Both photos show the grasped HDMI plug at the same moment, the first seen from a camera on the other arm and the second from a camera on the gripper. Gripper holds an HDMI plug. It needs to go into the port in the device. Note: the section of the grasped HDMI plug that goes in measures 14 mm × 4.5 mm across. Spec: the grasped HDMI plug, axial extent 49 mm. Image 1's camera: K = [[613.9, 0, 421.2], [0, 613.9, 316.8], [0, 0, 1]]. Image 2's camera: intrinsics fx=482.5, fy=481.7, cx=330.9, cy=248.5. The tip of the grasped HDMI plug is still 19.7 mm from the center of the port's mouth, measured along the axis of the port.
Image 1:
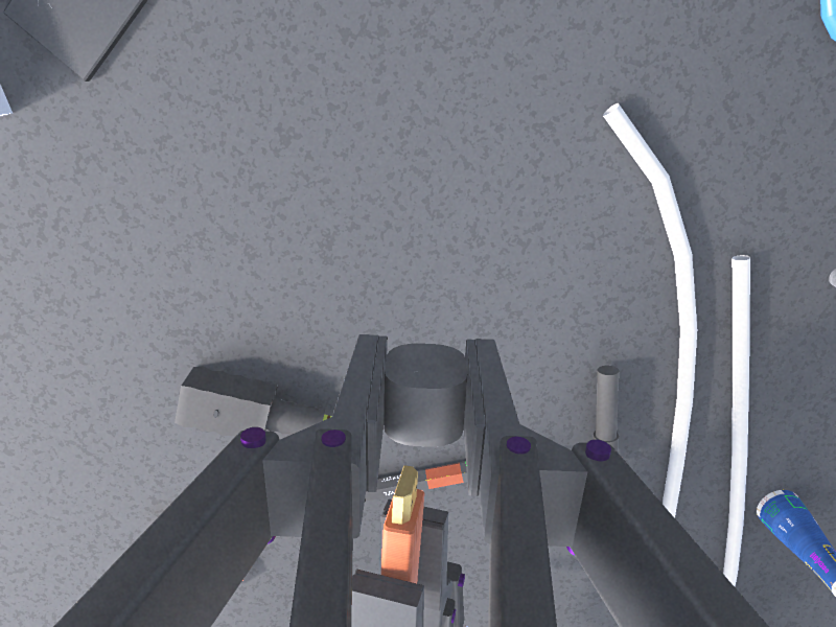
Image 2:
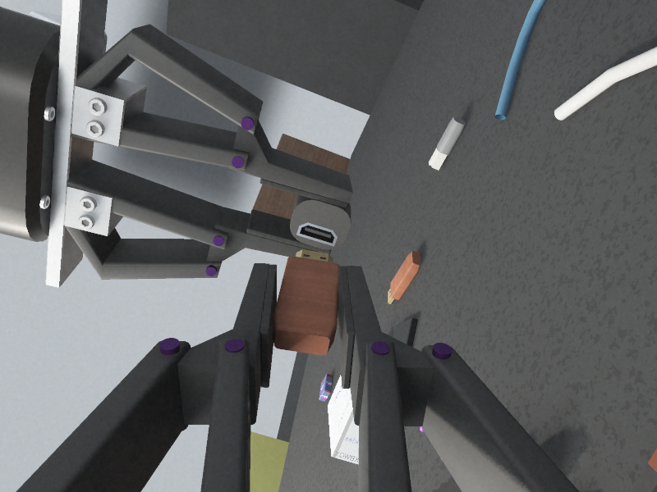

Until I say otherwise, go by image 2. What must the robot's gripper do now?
Turn the HDMI plug 9 degrees clockwise, as seen from its back end. Then slide it straight in.
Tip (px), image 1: (406, 481)
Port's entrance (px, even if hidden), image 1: (408, 418)
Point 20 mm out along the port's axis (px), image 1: (406, 481)
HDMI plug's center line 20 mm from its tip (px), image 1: (402, 538)
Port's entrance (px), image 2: (317, 233)
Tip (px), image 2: (314, 256)
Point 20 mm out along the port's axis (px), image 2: (314, 256)
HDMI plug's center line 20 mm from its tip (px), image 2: (310, 285)
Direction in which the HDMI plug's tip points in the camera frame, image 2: [0.04, -0.49, 0.87]
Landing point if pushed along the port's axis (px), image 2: (317, 233)
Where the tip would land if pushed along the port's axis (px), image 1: (409, 418)
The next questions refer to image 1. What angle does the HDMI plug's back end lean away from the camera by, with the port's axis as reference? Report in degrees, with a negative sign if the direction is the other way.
0
